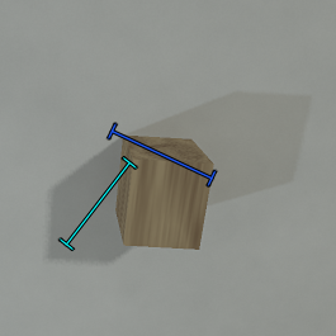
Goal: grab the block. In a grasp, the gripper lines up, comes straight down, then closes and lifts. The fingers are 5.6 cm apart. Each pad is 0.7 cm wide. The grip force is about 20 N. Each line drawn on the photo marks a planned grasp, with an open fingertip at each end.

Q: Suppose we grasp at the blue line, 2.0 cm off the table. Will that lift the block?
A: Yes
